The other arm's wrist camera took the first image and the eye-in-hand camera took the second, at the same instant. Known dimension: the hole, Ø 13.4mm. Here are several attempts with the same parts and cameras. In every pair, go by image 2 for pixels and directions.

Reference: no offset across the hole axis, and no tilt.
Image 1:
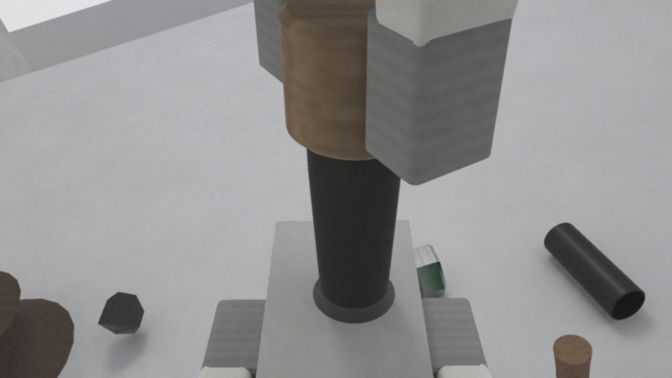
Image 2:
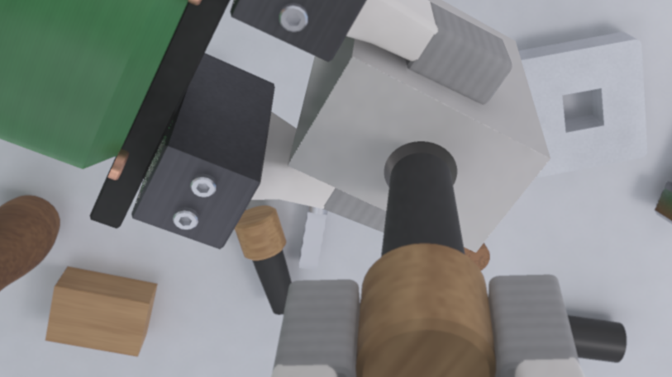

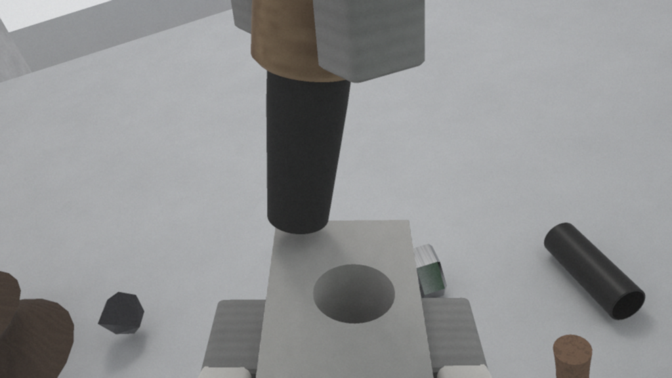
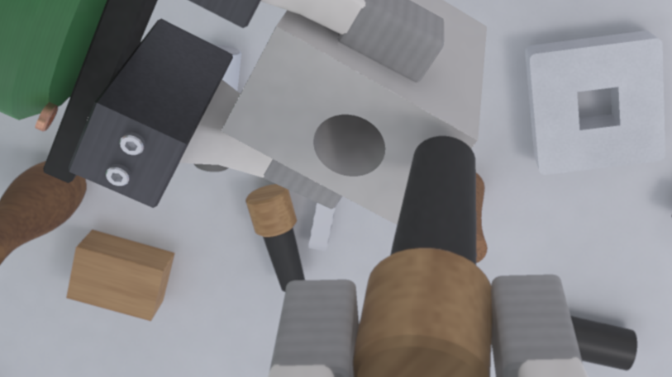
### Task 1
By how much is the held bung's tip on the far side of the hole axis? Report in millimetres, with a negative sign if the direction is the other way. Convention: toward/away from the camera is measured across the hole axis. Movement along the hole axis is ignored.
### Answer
-4.7
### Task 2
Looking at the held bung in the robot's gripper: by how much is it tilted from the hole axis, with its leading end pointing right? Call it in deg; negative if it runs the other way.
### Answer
-2
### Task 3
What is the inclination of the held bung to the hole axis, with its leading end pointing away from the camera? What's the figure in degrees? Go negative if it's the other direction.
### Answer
-7
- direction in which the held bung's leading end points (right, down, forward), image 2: [0.10, -0.62, 0.78]
